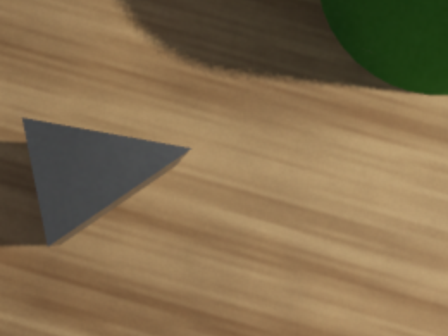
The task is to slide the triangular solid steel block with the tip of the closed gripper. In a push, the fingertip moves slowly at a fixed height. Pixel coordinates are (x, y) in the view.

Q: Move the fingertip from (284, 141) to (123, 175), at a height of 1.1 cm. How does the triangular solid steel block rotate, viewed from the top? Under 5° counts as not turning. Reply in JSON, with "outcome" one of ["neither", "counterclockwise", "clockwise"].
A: {"outcome": "neither"}
